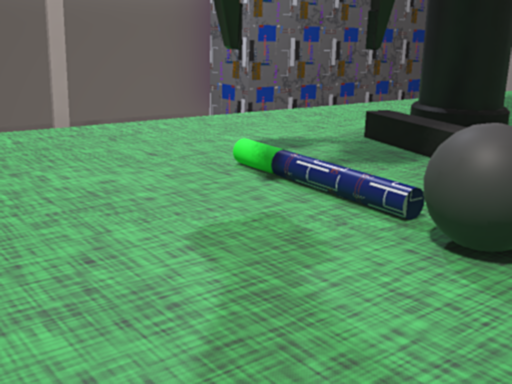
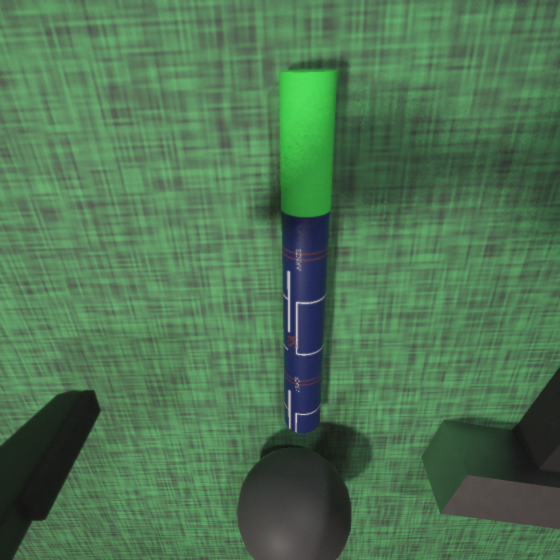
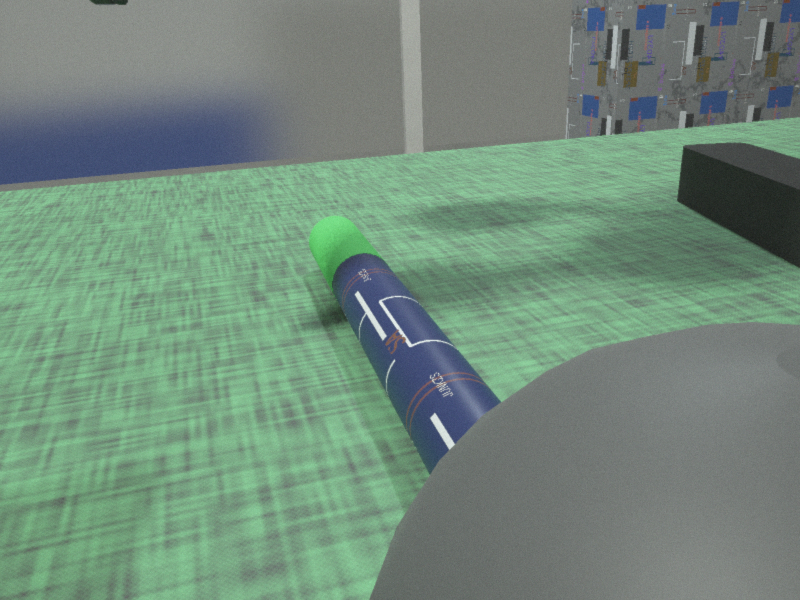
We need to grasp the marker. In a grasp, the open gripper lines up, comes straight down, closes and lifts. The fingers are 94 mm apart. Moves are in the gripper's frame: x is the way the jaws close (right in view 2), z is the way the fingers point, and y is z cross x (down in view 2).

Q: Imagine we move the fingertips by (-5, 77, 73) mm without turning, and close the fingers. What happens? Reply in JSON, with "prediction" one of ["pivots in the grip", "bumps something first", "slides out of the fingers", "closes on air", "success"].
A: {"prediction": "success"}

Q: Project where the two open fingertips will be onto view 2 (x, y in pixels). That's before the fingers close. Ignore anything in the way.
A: (190, 398) and (395, 401)

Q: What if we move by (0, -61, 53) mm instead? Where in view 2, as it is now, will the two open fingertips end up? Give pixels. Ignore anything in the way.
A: (131, 52) and (522, 56)

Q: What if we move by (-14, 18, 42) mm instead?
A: (121, 337) and (417, 341)

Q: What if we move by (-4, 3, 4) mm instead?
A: (93, 395) and (527, 401)

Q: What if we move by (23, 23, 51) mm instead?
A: (241, 335) and (517, 339)
